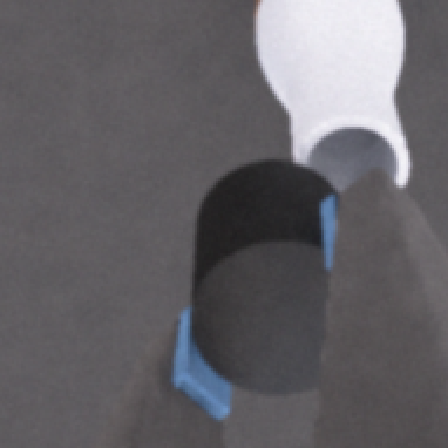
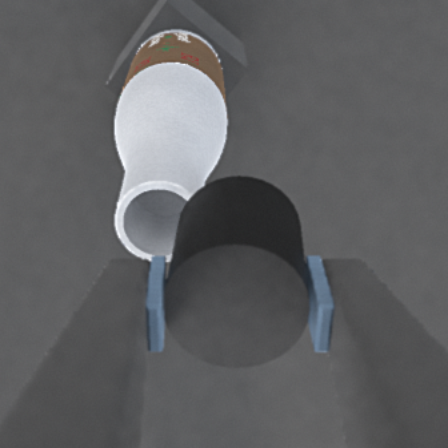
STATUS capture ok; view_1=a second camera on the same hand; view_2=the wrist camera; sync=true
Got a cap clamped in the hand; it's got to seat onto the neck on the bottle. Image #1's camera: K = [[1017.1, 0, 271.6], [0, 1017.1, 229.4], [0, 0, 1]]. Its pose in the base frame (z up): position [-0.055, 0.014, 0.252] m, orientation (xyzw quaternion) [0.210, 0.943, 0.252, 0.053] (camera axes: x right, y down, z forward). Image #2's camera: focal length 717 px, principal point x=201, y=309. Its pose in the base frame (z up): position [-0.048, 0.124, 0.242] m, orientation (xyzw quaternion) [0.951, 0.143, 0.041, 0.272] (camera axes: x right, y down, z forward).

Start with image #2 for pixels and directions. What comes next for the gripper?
Swing the cap's back end 4° to the right, pivoting on its leading end. Shift the cap 1.3 cm to the left and 0.1 cm nearer to the camera. Then guide it straight on.

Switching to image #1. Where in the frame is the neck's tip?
x=351, y=169

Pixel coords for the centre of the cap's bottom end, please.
x=272, y=229

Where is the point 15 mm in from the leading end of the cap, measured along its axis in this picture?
x=277, y=283

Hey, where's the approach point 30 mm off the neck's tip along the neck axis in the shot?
x=372, y=294

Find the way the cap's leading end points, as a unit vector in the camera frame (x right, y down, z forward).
[-0.04, -0.44, 0.90]

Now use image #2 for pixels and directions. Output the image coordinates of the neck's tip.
x=159, y=223

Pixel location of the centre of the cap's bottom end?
x=239, y=232

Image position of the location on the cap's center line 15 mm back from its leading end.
x=237, y=278

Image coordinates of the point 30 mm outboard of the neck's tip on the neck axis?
x=148, y=319

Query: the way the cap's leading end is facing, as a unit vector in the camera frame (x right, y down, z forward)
[0.07, -0.55, 0.83]

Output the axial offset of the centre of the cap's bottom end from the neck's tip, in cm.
0.2

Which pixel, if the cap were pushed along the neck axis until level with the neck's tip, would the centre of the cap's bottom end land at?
x=238, y=228

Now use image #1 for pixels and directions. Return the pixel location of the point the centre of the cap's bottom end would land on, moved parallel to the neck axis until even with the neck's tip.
x=272, y=223

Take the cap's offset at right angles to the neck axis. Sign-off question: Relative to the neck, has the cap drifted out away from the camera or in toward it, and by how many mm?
Out away from the camera, 7 mm

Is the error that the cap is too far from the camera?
Yes
